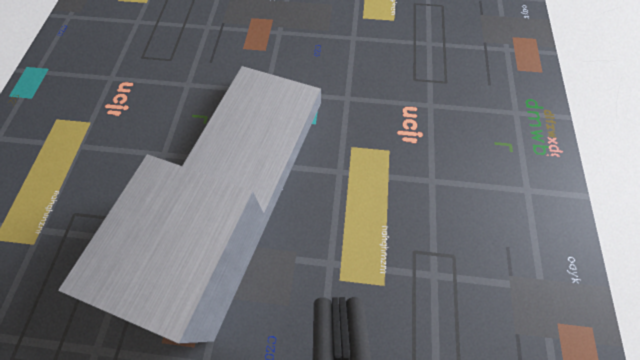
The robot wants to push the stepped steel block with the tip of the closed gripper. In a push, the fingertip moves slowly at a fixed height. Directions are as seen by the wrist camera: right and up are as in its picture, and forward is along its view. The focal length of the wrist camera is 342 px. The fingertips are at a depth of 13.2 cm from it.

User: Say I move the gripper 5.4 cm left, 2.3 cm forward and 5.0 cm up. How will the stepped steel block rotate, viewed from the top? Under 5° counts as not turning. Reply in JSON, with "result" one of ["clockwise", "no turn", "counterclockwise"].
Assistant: {"result": "counterclockwise"}
